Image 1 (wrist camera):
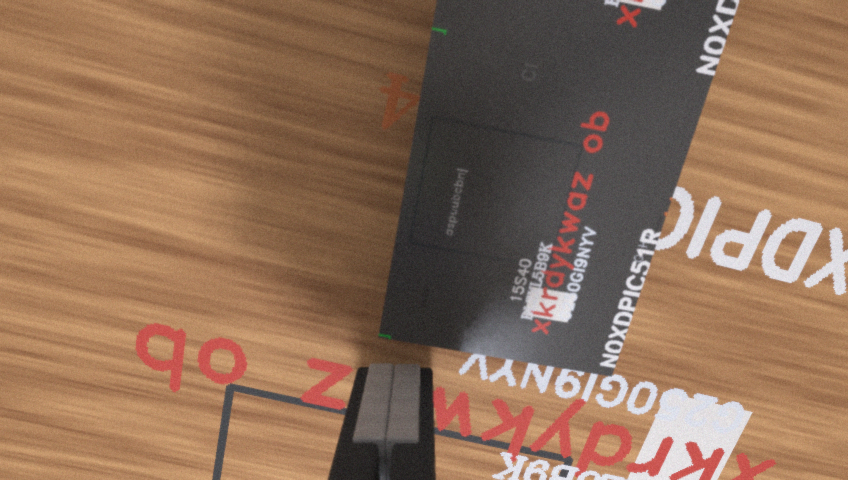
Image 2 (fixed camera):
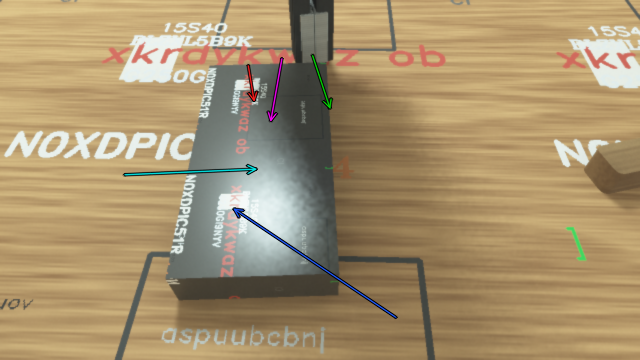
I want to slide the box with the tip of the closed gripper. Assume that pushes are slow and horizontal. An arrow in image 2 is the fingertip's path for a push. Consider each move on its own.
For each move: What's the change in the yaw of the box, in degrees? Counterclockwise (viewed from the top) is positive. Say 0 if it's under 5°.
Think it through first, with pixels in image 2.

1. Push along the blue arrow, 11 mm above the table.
Center of mass: (264, 162)
Path: (396, 317) to (234, 209)
Looking along the push, its line passes 32 mm left of the center of mass.
Pushing on the left turns it clockwise.
Answer: -26

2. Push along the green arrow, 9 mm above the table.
Center of mass: (264, 162)
Path: (312, 55) to (329, 107)
Looking along the push, its line passes 45 mm left of the center of mass.
Pushing on the left turns it clockwise.
Answer: -13
